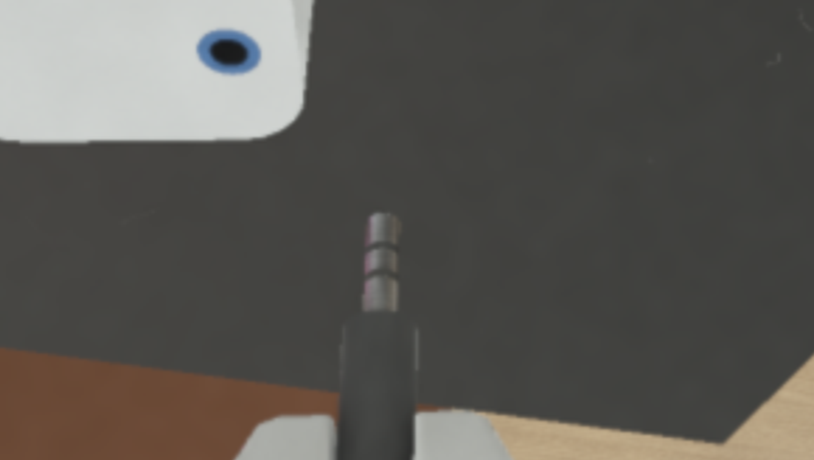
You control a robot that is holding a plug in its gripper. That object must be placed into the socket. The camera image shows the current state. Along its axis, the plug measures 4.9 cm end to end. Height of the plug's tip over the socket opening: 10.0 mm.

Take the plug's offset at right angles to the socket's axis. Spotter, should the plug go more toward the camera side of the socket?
Yes

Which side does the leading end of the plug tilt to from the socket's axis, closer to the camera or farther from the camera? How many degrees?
0°

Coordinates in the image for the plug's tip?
[383, 219]

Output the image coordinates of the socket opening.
[229, 52]

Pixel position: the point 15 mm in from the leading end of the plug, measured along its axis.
[379, 338]

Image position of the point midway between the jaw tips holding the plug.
[375, 425]

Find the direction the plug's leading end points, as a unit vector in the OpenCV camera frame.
[-0.03, -0.73, 0.69]
